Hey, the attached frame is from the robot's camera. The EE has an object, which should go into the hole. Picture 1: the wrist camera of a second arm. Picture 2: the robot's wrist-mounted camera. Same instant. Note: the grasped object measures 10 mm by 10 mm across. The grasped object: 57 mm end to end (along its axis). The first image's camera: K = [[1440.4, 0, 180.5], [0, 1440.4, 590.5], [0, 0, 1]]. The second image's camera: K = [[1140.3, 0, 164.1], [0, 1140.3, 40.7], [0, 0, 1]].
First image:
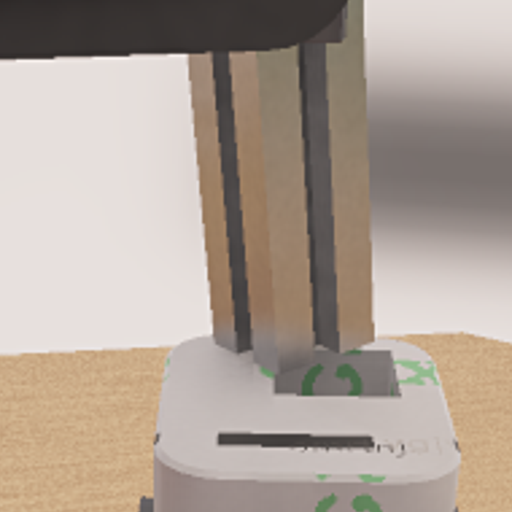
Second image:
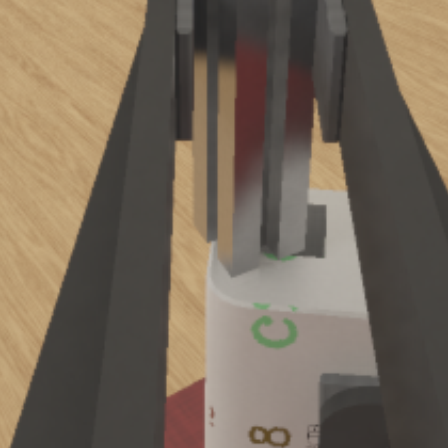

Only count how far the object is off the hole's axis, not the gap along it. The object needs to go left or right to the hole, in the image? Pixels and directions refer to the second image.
Right
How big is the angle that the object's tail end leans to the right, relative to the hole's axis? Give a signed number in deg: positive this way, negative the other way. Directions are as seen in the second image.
0.0
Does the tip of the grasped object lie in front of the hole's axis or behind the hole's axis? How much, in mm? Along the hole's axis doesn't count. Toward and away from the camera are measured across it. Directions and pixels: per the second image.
In front, 3.3 mm
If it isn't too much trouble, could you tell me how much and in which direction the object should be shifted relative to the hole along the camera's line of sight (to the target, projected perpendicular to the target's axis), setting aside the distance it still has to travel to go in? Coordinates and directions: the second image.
3.3 mm away from the camera
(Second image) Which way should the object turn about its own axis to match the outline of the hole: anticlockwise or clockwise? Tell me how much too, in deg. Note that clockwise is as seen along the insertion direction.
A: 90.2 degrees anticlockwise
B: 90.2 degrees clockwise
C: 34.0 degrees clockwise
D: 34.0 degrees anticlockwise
C
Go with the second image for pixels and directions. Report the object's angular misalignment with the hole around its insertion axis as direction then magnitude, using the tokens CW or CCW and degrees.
CCW 34.0
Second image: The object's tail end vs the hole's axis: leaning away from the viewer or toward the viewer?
Toward
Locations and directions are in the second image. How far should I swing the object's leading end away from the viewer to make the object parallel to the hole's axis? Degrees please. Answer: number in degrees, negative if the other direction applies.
-6.0
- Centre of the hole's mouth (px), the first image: x=334, y=371
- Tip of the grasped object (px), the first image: x=293, y=342
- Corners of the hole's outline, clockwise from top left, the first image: x=272, y=347, x=391, y=350, x=401, y=397, x=273, y=394
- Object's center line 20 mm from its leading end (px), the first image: x=278, y=106
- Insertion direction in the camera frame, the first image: [-0.01, 0.86, 0.52]
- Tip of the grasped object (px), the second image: x=248, y=236
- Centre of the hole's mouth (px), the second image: x=284, y=227
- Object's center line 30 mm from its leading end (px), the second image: x=253, y=38
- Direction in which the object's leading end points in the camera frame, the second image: [0.02, 0.81, 0.58]
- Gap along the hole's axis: 0.9 mm
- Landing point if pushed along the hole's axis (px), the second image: x=247, y=242
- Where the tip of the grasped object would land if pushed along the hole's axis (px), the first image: x=292, y=352
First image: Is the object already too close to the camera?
No
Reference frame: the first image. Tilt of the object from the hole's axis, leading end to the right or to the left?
Right
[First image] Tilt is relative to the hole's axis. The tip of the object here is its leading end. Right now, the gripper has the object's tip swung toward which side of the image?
Right
